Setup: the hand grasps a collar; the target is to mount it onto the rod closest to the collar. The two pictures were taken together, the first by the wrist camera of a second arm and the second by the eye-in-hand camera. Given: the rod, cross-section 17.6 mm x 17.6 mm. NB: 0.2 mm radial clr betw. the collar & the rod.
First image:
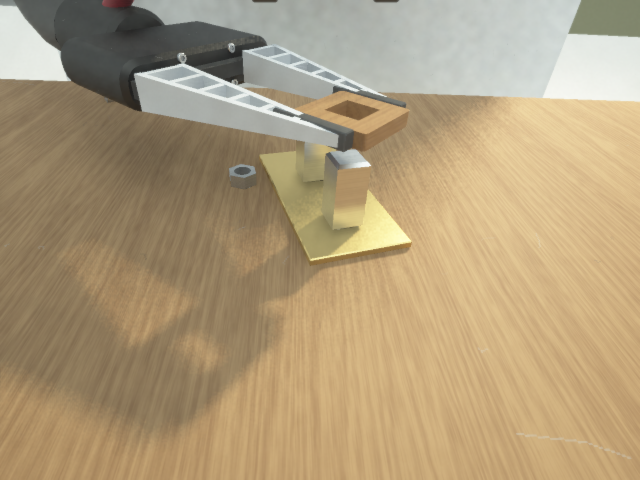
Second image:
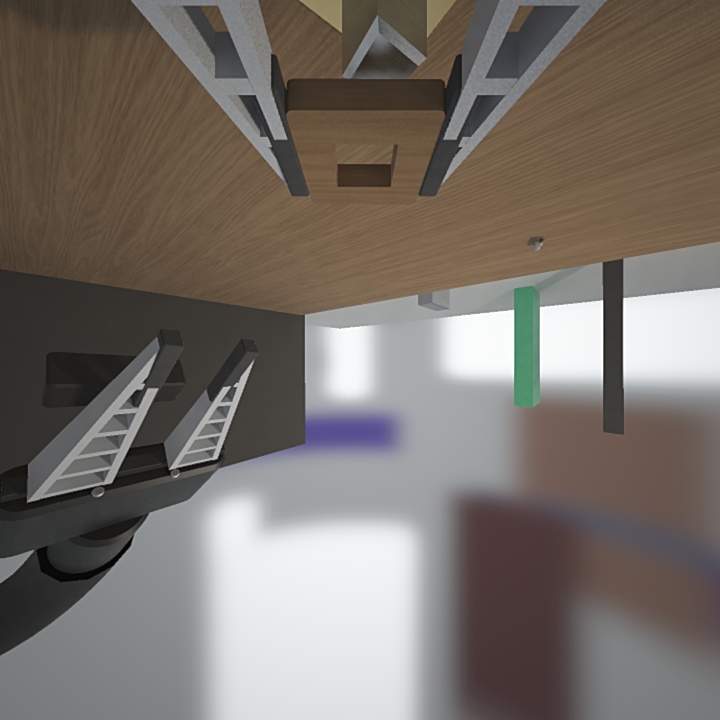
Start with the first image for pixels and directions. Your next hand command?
Roll the collar 34 degrees clockwise, as seen from its rear end. Move the collar 6.2 mm away from the viewer. Then guide it straight on.

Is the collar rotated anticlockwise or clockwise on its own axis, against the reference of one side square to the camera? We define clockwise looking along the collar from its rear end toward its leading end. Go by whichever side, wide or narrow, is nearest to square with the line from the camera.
Clockwise

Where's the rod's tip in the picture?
(348, 156)

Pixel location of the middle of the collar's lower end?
(350, 126)

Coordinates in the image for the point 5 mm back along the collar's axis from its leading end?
(352, 115)

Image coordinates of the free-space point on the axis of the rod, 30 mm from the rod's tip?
(354, 95)

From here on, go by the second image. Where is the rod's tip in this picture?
(383, 73)

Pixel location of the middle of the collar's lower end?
(364, 142)

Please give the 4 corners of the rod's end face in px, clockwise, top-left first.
(378, 32), (418, 65), (386, 104), (349, 80)

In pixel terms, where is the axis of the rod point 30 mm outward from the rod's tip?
(383, 175)

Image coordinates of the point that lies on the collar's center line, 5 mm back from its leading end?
(364, 159)

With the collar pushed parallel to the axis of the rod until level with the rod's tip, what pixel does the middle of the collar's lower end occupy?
(364, 83)

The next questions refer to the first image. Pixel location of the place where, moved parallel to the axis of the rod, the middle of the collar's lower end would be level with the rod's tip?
(347, 162)

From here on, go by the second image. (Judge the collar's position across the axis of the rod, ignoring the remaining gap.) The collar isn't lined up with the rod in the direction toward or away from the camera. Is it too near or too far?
Too far

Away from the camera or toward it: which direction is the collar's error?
Away from the camera.
